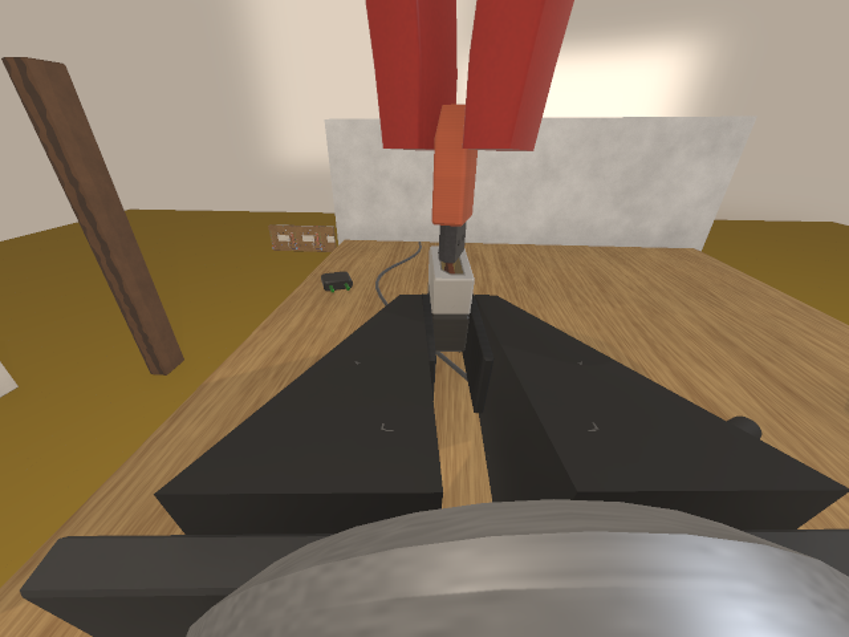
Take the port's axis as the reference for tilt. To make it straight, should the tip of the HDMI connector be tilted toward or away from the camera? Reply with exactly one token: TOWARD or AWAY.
AWAY

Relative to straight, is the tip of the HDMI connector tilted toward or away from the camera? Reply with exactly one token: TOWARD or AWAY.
TOWARD
